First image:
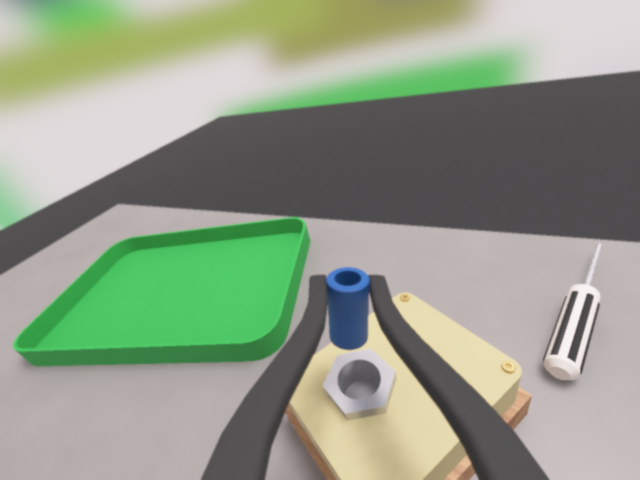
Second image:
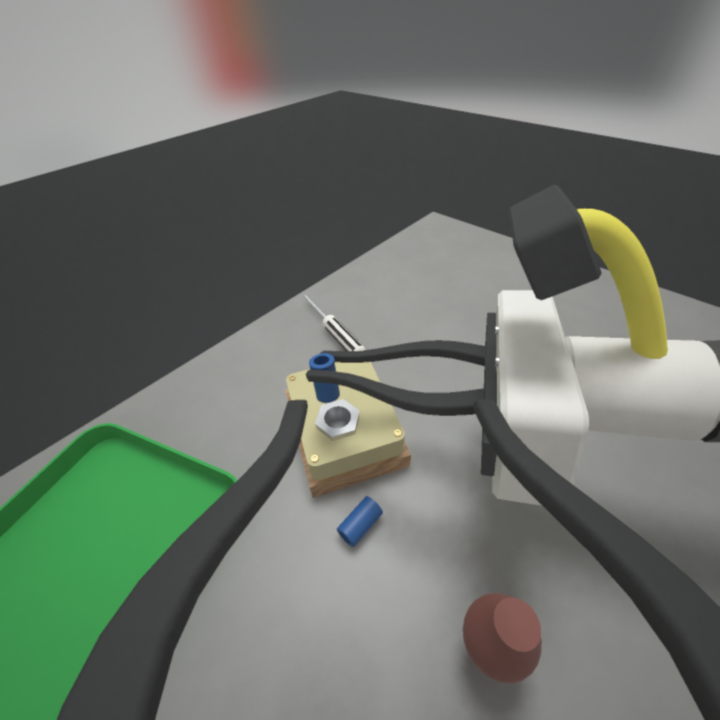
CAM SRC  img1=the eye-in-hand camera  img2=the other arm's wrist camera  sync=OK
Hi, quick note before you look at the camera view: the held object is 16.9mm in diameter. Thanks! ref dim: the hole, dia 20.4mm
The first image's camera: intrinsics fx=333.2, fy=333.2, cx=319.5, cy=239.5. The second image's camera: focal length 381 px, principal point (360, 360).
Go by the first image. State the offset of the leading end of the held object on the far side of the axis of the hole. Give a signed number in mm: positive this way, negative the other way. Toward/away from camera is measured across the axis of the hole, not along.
+4.8
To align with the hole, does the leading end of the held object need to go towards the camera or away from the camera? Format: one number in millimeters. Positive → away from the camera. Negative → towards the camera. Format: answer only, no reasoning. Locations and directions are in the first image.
-4.8
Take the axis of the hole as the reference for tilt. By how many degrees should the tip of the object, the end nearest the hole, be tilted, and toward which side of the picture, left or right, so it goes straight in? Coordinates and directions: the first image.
10° to the right
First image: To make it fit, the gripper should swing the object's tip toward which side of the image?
Right
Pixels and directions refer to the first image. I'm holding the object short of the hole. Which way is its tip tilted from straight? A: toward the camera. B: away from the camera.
A
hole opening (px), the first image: (358, 378)
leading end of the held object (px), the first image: (348, 335)
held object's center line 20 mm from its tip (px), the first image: (348, 298)
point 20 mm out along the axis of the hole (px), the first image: (352, 351)
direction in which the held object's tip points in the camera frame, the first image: [0.05, 0.88, 0.47]
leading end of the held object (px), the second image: (328, 395)
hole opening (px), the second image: (337, 417)
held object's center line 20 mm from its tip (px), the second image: (323, 372)
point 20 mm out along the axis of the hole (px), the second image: (335, 400)
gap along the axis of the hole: 24.9 mm
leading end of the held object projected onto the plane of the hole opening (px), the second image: (331, 416)
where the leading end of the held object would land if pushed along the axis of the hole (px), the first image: (357, 369)
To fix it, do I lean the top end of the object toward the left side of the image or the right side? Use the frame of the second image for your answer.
Right side
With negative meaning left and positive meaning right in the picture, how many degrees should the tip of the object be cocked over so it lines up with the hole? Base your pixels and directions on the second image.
-2°
